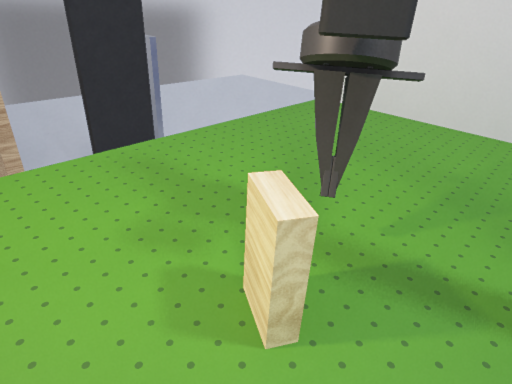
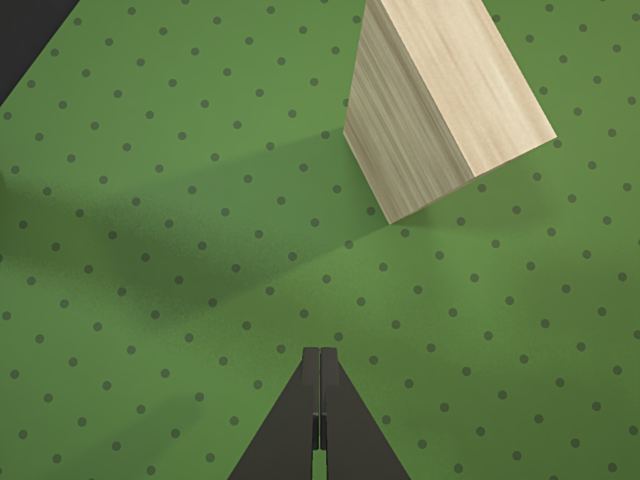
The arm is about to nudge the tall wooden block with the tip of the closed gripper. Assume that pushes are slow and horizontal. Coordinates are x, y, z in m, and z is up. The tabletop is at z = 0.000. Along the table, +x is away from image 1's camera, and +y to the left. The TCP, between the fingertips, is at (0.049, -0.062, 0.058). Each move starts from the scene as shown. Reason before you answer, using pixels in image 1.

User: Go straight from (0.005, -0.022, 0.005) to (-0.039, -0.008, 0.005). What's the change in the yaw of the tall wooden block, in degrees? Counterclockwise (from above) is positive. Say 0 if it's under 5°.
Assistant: Center of mass: (273, 258)
Path: (281, 270) to (268, 309)
The line of the push goes through the center of mass.
The fingertip meets that side 57° from head-on, so it slides along it, and the force ends up right of the center of mass.
That turns it counterclockwise.
Answer: 37

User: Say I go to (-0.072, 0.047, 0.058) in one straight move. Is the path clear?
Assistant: Path of the gripper's tip: (327, 195) to (183, 286)
Height above the table: 0.058 m to 0.058 m
After 0.065 m, a finger hits the tall wooden block at (276, 223).
Answer: No

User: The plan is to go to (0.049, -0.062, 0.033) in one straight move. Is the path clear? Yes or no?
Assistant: Path of the gripper's tip: (327, 195) to (323, 218)
Height above the table: 0.058 m to 0.033 m
Nothing is in the way.
Answer: Yes
